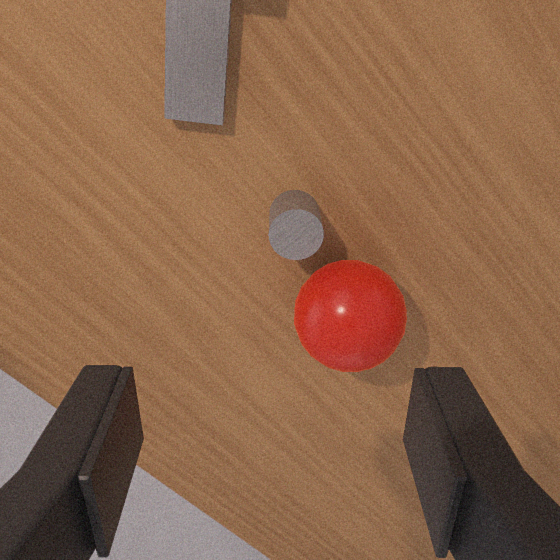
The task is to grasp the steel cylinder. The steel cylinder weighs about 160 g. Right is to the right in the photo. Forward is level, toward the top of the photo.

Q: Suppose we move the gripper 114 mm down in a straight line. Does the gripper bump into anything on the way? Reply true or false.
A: false
